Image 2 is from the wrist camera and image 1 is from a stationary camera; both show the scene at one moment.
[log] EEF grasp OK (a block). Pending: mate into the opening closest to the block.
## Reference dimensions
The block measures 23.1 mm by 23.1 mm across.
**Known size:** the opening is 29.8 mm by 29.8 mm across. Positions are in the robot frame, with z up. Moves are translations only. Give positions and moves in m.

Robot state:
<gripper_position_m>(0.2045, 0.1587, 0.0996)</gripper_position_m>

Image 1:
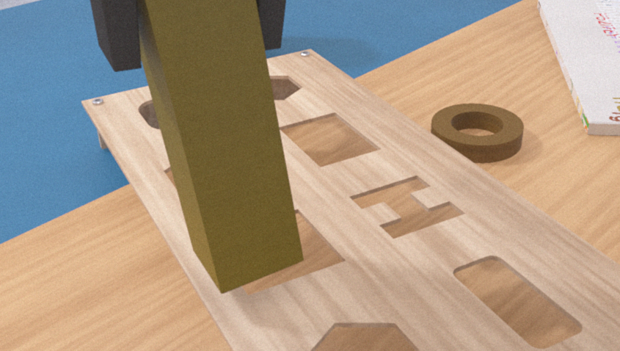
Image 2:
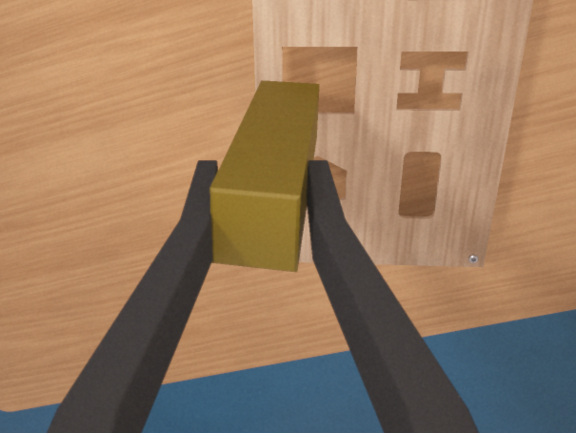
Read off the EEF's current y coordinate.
0.1587
